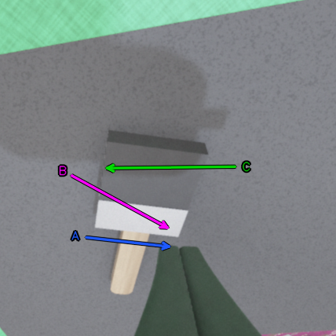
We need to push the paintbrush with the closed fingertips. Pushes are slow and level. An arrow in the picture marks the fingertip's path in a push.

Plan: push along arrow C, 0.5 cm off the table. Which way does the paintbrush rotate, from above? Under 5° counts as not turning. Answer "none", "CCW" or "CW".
CCW
